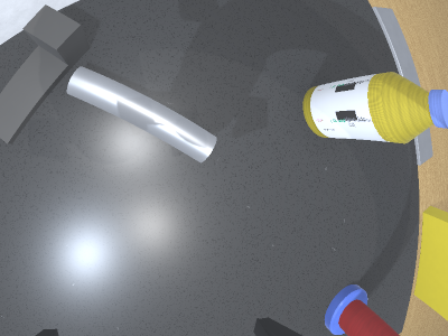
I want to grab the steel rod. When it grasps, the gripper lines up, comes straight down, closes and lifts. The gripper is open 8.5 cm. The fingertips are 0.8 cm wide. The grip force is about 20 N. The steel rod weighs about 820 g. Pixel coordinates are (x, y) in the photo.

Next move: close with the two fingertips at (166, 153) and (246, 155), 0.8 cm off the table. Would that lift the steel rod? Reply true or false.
false
